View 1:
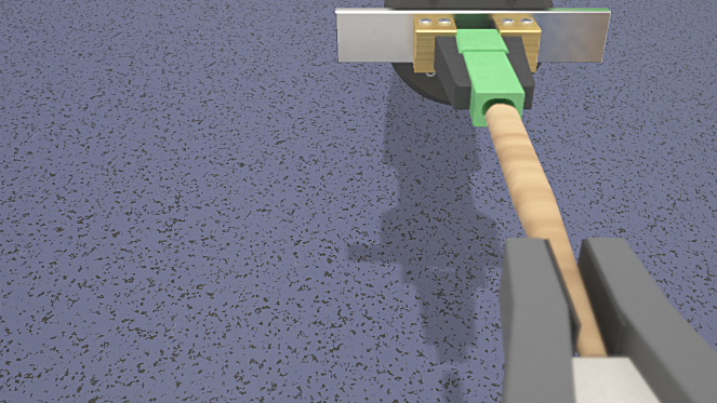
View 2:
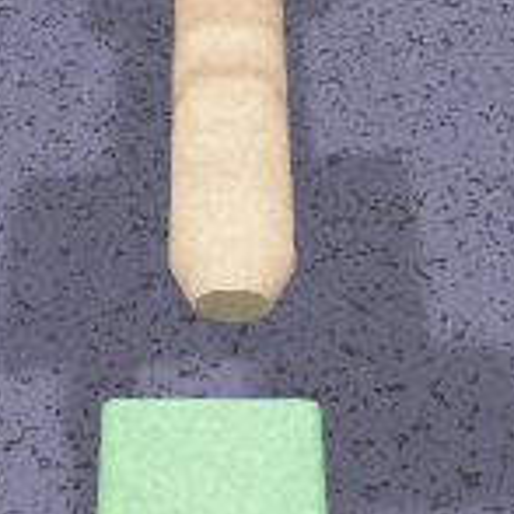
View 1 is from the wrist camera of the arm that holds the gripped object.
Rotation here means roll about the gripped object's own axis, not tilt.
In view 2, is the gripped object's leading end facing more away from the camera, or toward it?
Toward
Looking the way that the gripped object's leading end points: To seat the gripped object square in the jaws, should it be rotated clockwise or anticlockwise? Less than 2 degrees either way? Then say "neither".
neither
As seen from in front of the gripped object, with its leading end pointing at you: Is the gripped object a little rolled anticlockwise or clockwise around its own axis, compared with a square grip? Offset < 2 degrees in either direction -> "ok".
ok
